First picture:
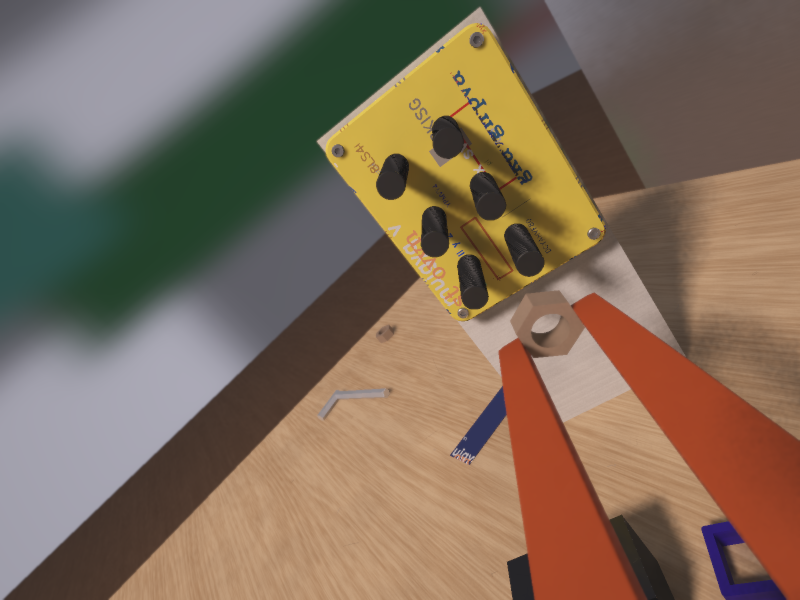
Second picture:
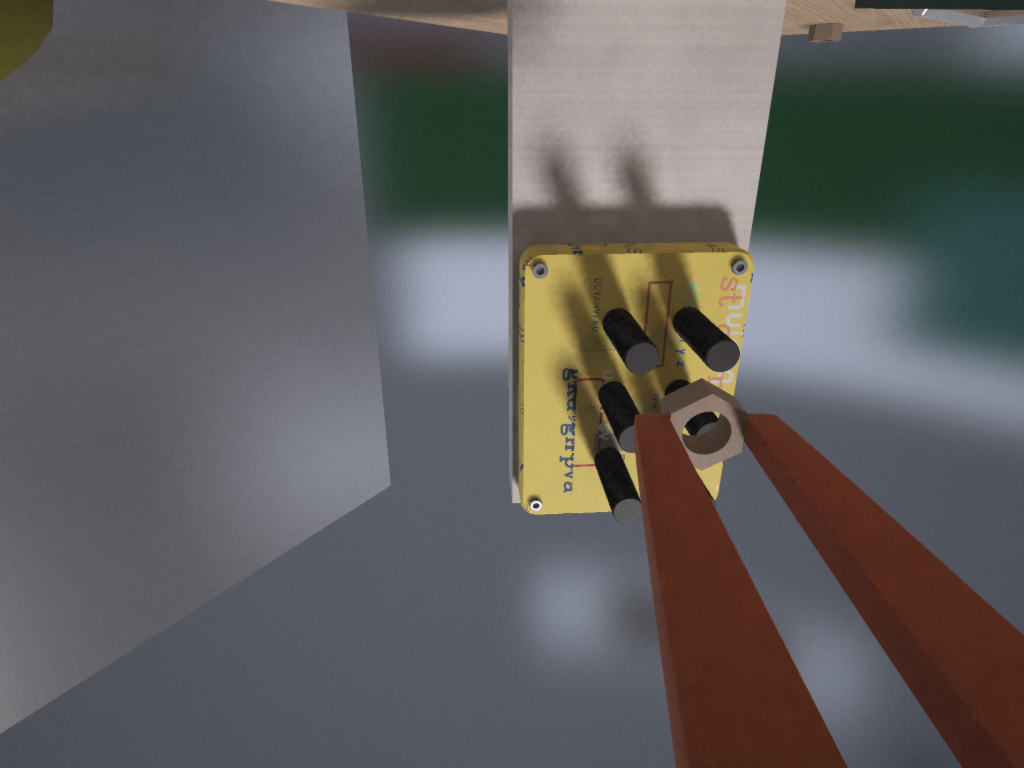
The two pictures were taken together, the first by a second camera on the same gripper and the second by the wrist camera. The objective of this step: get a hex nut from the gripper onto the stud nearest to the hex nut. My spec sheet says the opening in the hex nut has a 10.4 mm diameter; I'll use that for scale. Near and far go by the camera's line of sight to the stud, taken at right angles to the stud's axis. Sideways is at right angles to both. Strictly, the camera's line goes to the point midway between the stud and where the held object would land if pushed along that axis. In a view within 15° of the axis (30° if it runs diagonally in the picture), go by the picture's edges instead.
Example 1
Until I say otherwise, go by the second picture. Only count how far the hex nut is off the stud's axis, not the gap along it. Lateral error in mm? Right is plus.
3.4 mm
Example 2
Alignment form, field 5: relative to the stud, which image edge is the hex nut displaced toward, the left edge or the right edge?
Right edge
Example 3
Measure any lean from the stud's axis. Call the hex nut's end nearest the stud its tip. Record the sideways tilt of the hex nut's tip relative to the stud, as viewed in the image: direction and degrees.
Right, 3.8°
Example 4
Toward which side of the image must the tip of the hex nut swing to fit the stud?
Left
